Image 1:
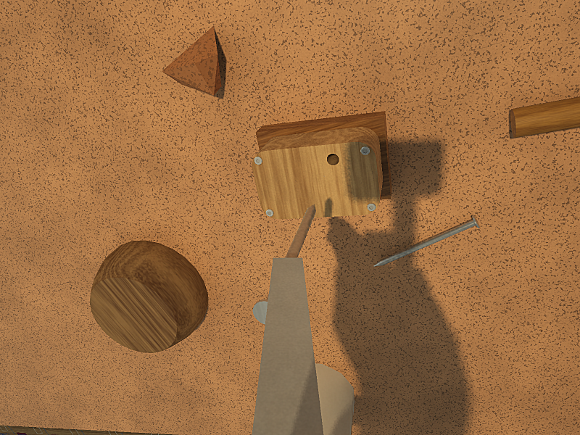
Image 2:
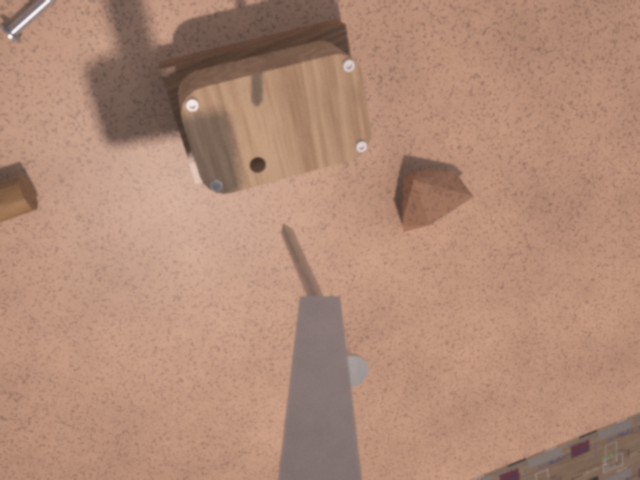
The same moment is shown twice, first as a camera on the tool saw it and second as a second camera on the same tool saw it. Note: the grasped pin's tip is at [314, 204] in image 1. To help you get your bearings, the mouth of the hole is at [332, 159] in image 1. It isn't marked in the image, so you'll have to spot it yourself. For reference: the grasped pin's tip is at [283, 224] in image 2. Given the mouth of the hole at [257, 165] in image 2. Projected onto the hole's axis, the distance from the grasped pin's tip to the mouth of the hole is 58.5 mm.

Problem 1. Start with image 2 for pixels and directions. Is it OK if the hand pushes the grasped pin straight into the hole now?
Yes. It's lined up and straight, so guide it straight in.
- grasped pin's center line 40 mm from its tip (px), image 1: [294, 249]
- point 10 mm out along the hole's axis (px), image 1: [330, 165]
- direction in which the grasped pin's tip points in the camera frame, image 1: [0.24, -0.46, 0.85]
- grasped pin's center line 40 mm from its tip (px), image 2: [310, 285]
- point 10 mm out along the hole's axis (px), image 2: [261, 173]
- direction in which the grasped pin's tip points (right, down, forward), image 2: [-0.24, -0.46, 0.86]
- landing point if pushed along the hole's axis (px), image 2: [257, 163]
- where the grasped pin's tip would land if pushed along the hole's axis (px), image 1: [333, 160]
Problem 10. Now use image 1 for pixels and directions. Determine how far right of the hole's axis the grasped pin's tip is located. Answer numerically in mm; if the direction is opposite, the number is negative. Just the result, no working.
0.4
